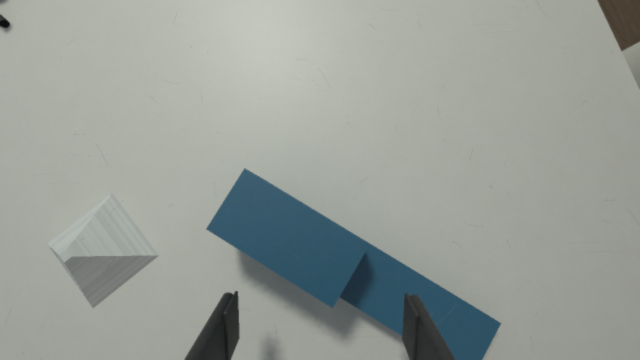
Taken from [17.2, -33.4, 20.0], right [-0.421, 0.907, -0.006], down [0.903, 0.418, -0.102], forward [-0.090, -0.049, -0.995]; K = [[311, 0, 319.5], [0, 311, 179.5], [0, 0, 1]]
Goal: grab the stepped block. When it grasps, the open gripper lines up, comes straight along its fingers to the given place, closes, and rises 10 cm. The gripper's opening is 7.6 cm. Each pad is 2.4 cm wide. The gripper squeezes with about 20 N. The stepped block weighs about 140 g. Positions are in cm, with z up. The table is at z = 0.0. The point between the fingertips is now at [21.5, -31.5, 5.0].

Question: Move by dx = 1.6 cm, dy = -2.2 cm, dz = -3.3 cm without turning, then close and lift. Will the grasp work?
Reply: No.

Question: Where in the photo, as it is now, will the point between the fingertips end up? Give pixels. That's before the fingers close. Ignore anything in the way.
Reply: [274, 305]

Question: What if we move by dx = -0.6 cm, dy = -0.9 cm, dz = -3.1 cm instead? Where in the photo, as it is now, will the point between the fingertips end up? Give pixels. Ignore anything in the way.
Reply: [311, 280]

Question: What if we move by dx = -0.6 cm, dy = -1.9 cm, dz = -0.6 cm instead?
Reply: [290, 282]

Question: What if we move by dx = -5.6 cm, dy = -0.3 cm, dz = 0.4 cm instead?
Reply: [366, 203]

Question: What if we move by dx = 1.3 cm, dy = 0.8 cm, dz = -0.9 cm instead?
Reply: [324, 341]

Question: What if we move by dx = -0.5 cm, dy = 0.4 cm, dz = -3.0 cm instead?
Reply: [331, 291]
